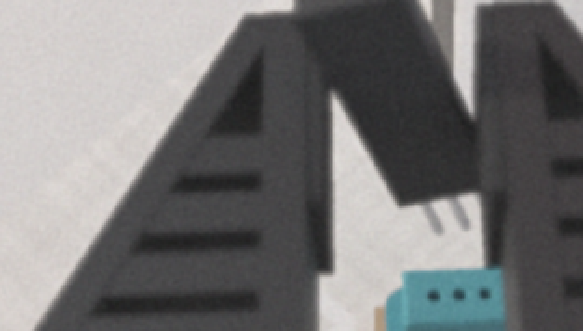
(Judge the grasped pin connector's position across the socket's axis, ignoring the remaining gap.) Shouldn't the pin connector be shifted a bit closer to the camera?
Yes
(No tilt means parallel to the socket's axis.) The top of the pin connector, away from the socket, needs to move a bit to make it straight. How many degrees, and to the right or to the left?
16° to the right
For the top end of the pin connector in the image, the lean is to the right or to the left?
left
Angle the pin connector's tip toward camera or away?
away
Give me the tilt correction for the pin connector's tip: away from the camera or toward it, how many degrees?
Away from the camera, 4°
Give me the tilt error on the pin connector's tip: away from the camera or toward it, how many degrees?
Toward the camera, 4°
